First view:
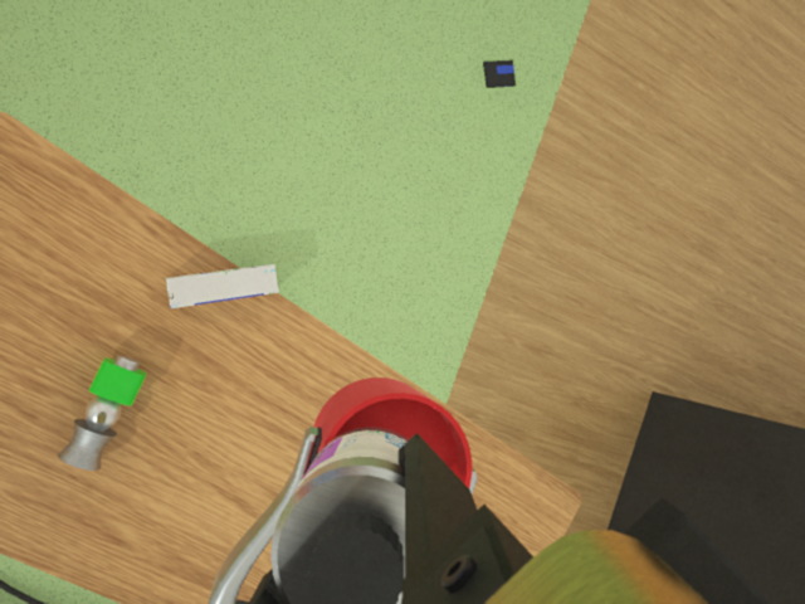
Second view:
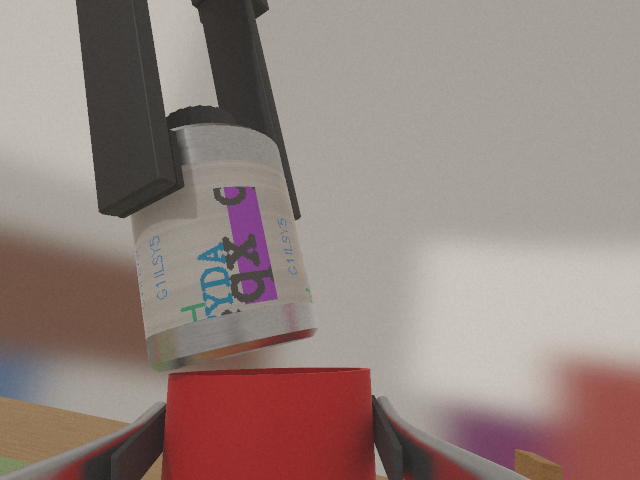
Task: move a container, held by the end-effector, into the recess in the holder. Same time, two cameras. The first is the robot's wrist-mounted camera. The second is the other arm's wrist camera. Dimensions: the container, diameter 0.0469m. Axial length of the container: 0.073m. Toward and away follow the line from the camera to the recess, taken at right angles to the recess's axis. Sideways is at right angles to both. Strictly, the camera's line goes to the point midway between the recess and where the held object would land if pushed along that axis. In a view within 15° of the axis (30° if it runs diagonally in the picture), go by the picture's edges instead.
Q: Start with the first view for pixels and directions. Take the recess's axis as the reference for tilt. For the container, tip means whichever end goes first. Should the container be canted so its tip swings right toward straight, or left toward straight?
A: Left

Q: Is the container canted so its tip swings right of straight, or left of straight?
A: Right

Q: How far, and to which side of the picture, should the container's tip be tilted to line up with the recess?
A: 9° to the left

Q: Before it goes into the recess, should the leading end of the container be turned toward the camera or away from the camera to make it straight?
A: toward

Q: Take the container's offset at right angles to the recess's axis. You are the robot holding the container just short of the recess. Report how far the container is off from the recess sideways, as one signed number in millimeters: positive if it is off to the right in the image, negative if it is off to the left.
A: -11.6 mm

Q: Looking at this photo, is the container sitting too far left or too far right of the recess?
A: It's sitting too far left.
